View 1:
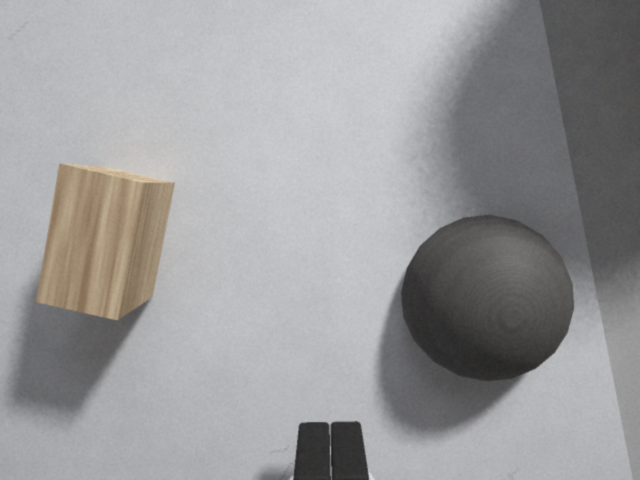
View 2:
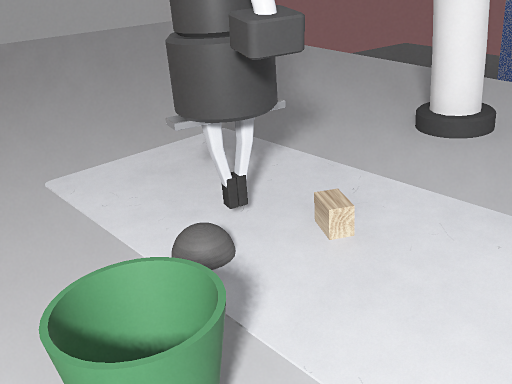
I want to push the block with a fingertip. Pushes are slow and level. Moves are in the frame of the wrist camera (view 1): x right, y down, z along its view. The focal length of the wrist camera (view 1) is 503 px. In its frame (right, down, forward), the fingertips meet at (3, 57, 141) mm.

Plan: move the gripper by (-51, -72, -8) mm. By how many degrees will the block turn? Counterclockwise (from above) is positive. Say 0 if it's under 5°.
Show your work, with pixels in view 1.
The push goes from (330, 444) to (140, 186).
In view 1, it goes mostly up.
The center of mass is at (111, 237).
The push's line passes right of the center of mass.
Pushing up, right of the center of mass, turns it counterclockwise.
Answer: 32
